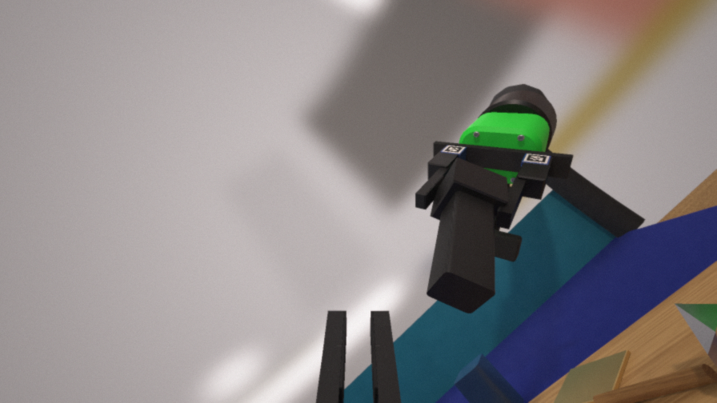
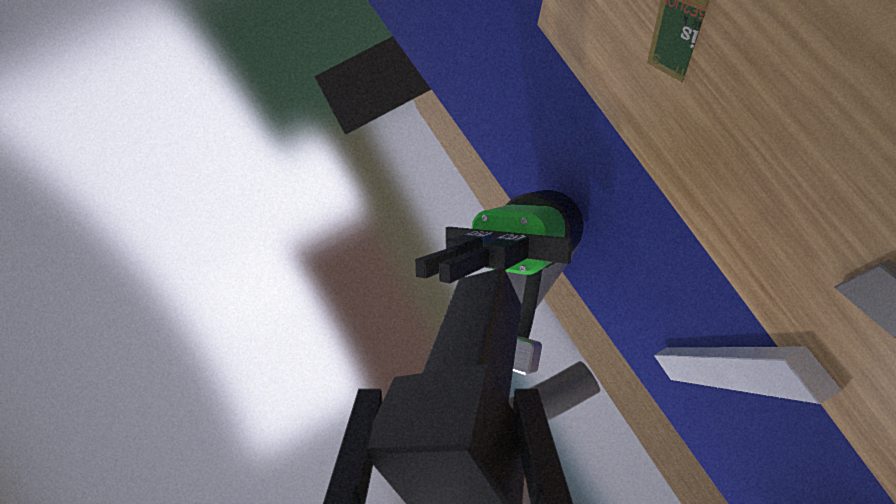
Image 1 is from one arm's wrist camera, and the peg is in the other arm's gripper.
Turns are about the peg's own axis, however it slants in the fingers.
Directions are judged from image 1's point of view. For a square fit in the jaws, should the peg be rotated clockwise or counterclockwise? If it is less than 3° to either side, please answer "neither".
counterclockwise
